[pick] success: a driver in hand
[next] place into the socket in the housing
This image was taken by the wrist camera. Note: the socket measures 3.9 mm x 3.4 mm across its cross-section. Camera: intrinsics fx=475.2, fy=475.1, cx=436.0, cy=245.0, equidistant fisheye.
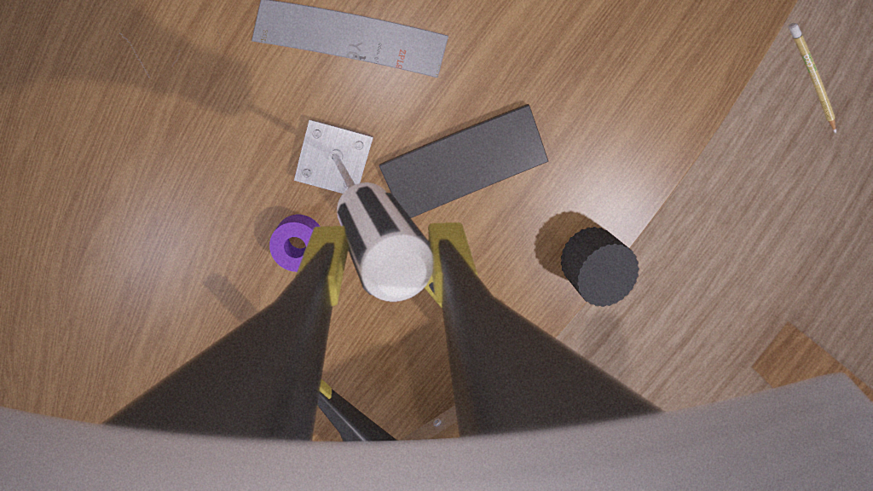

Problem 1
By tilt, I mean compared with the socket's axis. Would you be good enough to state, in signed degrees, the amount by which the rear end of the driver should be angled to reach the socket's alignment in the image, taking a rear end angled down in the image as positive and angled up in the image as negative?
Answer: -4°
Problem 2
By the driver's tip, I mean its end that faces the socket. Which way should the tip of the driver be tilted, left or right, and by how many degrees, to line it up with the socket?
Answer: Right, 13 degrees
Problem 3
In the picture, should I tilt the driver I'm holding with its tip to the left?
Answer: No
